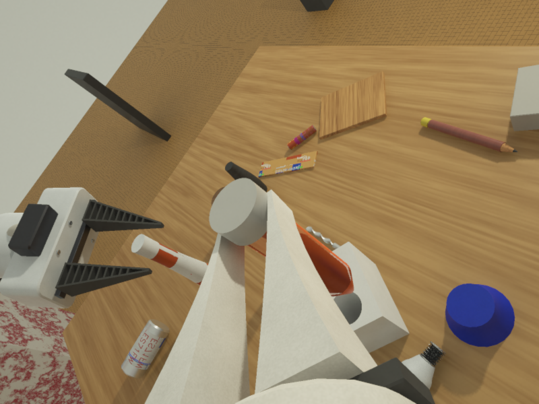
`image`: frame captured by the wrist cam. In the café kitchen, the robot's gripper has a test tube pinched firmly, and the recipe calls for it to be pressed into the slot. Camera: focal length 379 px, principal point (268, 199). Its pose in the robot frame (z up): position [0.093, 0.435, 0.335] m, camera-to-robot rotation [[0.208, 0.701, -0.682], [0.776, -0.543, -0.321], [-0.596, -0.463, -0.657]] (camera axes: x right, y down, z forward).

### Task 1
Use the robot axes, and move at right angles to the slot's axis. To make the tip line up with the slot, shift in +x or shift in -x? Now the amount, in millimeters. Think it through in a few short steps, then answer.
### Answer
Move right ≈ -22.6 mm, along [0.26, 0.97, 0.00]
Move down in the image ≈ -2.2 mm, along [0.97, -0.26, 0.00]
x: -22.6 × 0.26 + -2.2 × 0.97 = -8.0 mm
Final answer: 8.0 mm -x
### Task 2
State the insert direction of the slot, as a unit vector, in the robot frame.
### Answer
[0.00, 0.00, -1.00]
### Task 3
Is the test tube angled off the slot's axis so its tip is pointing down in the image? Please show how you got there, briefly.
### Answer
Tip at (350, 289)
50 mm back along its center line: (312, 262)
If it were straight, that would be at (313, 264)
The difference has a component of 1.9 px up in the image
At about 1.48 px/mm, that's 1.9 / 1.48 = 1.3 mm
Its rear end leans asin(1.3 / 50) = 1° that way, so its tip points down in the image
Final answer: yes
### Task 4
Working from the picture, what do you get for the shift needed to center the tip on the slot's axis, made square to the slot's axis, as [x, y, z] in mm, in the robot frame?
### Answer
[-7.9, -21.2, 0.0]
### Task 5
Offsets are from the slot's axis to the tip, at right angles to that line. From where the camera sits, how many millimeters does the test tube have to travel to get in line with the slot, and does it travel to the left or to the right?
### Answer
22.6 mm, to the left
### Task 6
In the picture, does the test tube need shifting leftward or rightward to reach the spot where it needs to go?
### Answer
It needs shifting leftward.
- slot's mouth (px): (345, 307)
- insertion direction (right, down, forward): [0.60, 0.46, 0.66]
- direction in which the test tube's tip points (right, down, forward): [0.60, 0.48, 0.64]
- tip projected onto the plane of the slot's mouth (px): (372, 304)
